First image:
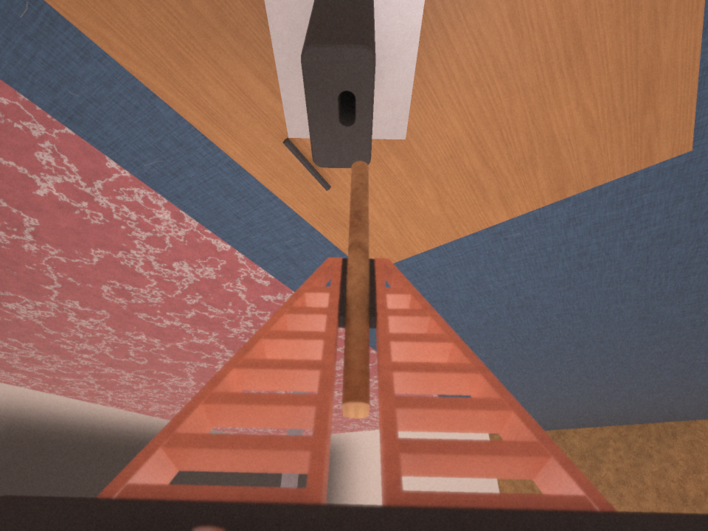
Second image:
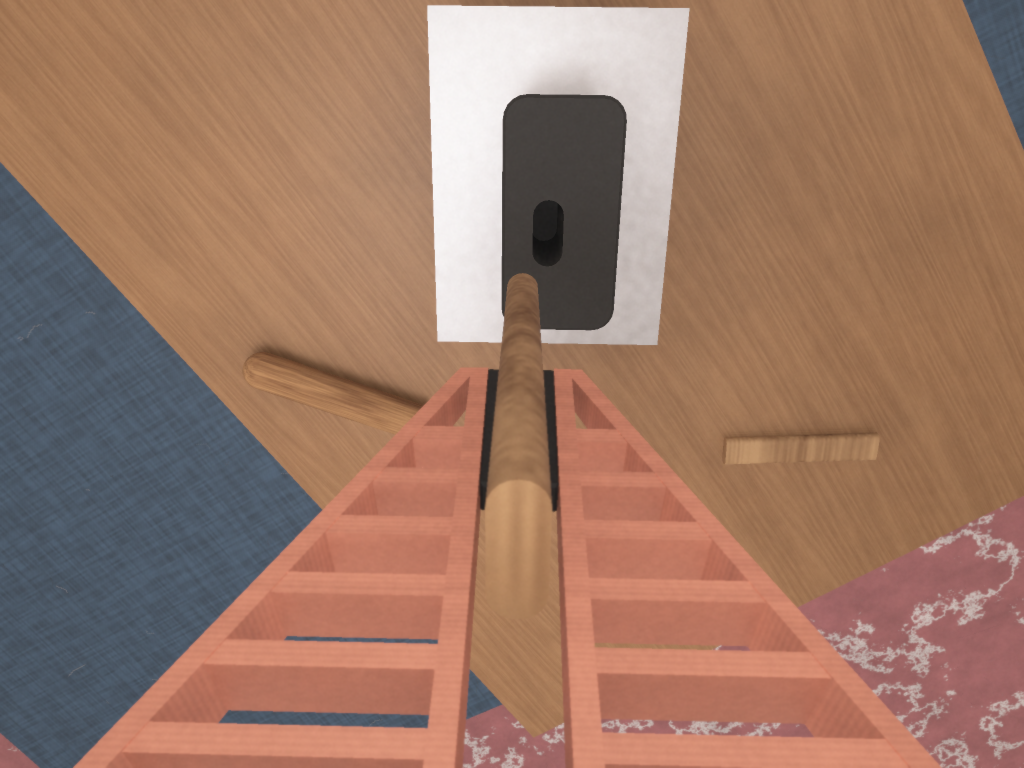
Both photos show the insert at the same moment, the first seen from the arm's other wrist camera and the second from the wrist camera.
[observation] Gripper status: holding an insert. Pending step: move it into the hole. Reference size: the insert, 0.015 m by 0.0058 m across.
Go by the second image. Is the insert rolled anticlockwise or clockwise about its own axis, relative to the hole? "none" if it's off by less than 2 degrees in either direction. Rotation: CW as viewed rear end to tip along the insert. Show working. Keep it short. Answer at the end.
Across its tip, its midline runs from x=506, y=311 to x=537, y=311
Matched to the hole, that would run from x=506, y=311 to x=537, y=311
So it's rolled about 0°
=> none
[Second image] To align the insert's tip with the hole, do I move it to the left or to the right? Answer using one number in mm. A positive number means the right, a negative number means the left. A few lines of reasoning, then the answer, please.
Tip at x=522, y=311, hole at x=547, y=233
Gap along the axis ≈ 53.4 mm
Pushed straight in, it lands at x=523, y=254
Its miss has a component of 24.6 px to the left
Scale that way ≈ 3.83 px/mm
Offset = 24.6 / 3.83 = 6.4 mm
=> 6.4
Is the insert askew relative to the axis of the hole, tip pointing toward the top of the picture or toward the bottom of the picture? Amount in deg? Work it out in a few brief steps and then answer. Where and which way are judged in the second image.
Tip at x=522, y=311
50 mm back along its center line: x=520, y=424
If it were straight, that would be at x=520, y=424
The difference has a component of 0.0 px toward the top of the picture
At about 7.22 px/mm, that's 0.0 / 7.22 = 0.0 mm
Its rear end leans asin(0.0 / 50) = 0° that way
=> 0 degrees
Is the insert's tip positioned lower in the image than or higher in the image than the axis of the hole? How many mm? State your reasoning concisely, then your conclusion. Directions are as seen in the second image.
Tip at x=522, y=311, hole at x=547, y=233
Gap along the axis ≈ 53.4 mm
Pushed straight in, it lands at x=523, y=254
Its miss has a component of 20.7 px toward the bottom of the picture
Scale that way ≈ 3.83 px/mm
Offset = 20.7 / 3.83 = 5.4 mm
=> Lower, 5.4 mm
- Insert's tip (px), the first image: x=359, y=178
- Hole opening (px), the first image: x=347, y=109
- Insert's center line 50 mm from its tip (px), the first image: x=357, y=304
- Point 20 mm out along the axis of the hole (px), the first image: x=345, y=135
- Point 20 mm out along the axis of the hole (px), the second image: x=550, y=249
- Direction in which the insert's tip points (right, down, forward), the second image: [0.02, -0.38, 0.93]
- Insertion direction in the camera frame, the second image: [0.02, -0.38, 0.93]
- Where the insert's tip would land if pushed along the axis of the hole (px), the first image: x=361, y=97
